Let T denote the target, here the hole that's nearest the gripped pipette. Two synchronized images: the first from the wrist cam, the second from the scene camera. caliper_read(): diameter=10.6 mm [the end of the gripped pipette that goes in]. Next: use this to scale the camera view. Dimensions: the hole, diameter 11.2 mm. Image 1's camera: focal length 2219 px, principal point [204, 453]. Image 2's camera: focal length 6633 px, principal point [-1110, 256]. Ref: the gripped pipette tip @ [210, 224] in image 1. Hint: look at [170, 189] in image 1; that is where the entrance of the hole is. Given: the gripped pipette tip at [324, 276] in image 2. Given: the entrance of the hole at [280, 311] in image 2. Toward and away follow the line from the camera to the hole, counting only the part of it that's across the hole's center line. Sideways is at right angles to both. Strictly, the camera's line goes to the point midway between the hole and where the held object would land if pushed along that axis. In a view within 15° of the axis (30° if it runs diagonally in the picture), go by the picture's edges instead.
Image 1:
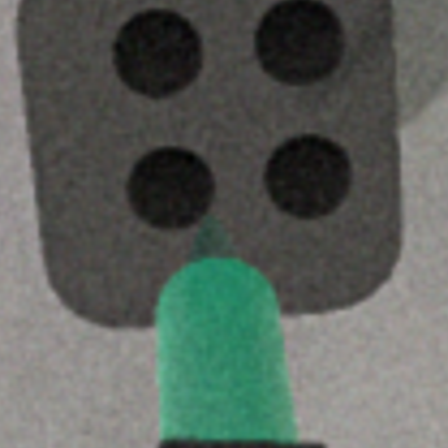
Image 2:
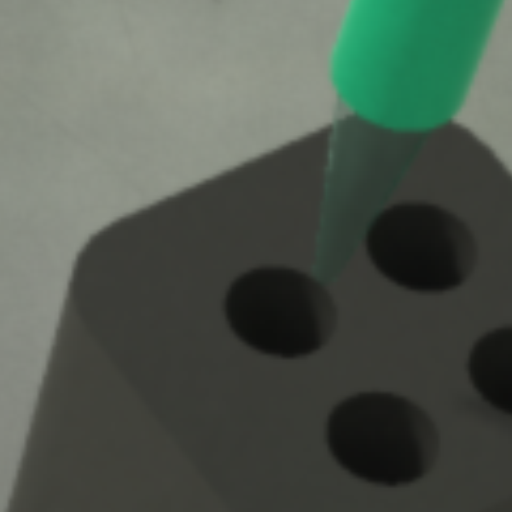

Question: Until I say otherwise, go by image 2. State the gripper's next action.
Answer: Move the gripped pipette 3.0 mm to the left and 3.6 mm further from the camera. Then push it straight in.
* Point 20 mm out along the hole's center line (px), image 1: [172, 244]
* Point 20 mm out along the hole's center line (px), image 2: [319, 191]
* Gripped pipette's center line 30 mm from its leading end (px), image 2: [395, 85]
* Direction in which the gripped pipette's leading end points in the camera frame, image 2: [-0.05, 0.60, 0.80]
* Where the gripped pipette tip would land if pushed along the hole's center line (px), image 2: [301, 347]
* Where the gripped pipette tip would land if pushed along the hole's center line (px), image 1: [207, 191]

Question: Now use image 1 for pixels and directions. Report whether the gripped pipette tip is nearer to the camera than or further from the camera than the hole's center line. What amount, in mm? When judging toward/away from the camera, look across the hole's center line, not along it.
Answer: Further, 0.6 mm
